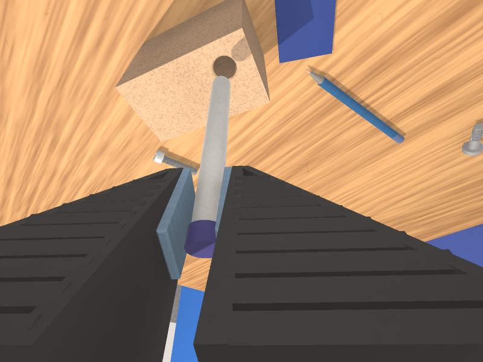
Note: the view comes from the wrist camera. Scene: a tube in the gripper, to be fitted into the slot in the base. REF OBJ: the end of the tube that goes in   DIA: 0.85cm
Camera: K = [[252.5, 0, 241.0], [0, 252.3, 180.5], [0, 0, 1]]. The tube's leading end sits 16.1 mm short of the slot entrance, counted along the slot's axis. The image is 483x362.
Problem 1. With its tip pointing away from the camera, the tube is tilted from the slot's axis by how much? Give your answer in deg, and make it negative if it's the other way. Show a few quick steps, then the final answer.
Tip at (221, 83)
50 mm back along its center line: (213, 157)
If it were straight, that would be at (214, 157)
The difference has a component of 0.4 px further from the camera
At about 2.11 px/mm, that's 0.4 / 2.11 = 0.2 mm
Its back end leans asin(0.2 / 50) = 0° that way
Final answer: 0

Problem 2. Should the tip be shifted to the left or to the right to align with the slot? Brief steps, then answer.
Tip at (221, 83), slot at (224, 68)
Gap along the axis ≈ 16.1 mm
Pushed straight in, it lands at (223, 67)
Its miss has a component of 1.6 px to the left
Scale that way ≈ 1.97 px/mm
Offset = 1.6 / 1.97 = 0.8 mm
Final answer: Right
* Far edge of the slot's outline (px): (223, 79)
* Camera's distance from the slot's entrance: 14.2 cm
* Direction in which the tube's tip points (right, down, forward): [0.00, -0.76, 0.65]
